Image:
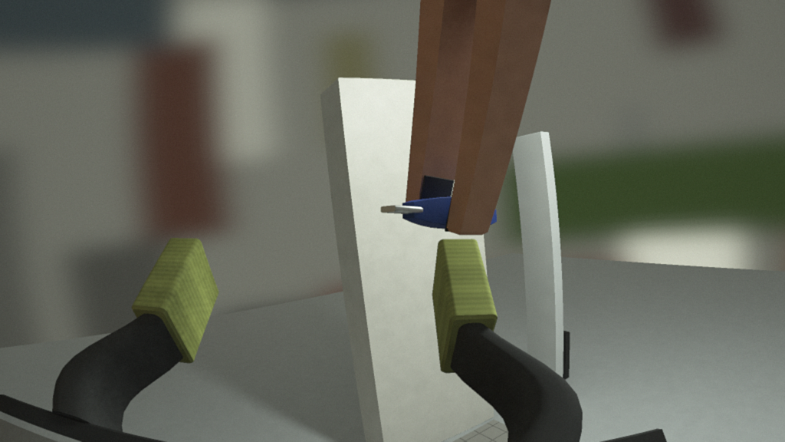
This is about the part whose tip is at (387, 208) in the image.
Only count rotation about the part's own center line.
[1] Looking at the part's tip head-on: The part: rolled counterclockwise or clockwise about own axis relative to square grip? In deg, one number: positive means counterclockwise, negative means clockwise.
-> 16
